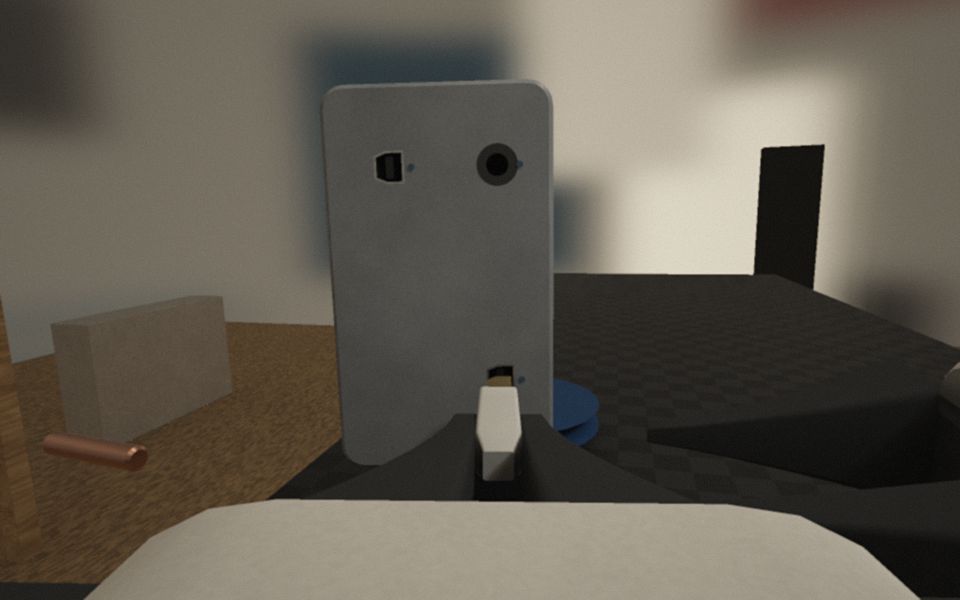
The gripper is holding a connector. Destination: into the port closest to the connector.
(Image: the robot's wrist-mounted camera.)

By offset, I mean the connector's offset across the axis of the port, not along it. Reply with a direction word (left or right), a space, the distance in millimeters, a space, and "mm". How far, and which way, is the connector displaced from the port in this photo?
left 0.8 mm

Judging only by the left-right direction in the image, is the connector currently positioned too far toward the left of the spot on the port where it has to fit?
Yes

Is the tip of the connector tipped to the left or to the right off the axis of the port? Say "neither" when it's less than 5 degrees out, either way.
neither

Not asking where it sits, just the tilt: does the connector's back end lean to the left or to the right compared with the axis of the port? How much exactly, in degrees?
0 degrees

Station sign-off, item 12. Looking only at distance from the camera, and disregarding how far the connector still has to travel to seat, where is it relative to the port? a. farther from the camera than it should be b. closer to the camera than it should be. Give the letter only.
b

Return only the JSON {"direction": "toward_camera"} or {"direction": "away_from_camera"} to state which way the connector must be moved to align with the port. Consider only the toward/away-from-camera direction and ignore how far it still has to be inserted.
{"direction": "away_from_camera"}

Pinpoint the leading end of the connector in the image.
(498,389)

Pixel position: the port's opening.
(500,379)

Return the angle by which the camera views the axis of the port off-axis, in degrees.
18 degrees

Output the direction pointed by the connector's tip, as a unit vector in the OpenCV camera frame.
[0.03, -0.16, 0.99]

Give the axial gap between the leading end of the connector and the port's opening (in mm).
12.1 mm

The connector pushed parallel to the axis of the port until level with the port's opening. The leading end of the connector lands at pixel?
(498,376)
